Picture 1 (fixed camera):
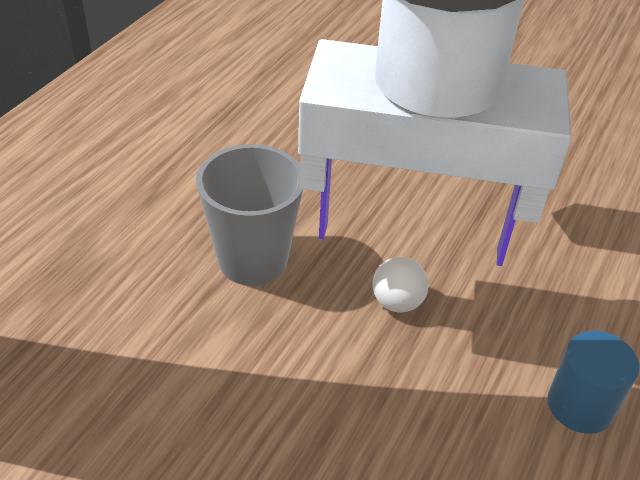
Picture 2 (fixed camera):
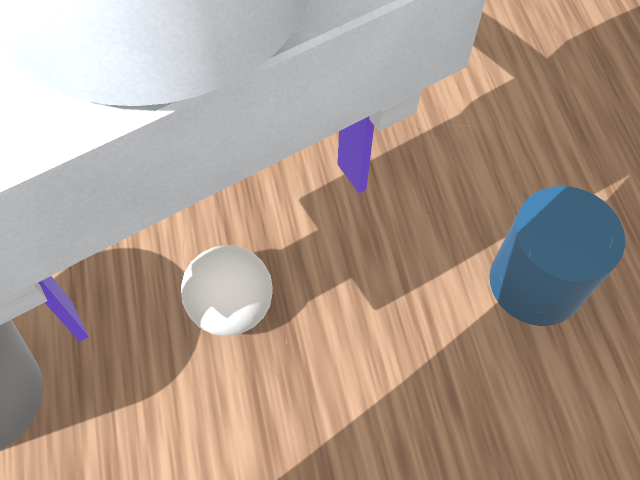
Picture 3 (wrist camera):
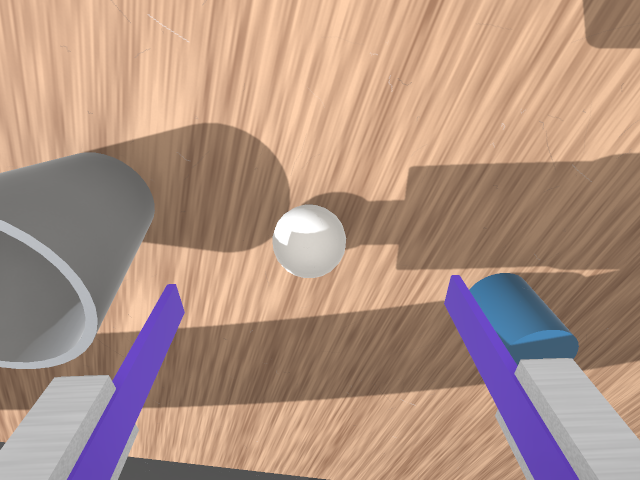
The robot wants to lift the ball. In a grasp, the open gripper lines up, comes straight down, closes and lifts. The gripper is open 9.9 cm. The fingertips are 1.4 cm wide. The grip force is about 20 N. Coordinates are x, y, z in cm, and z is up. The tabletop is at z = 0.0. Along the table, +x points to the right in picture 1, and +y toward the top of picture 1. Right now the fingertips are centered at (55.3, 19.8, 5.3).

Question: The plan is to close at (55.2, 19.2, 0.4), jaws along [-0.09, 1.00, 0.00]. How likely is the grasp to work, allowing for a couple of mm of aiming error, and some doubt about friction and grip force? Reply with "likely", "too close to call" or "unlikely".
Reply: likely
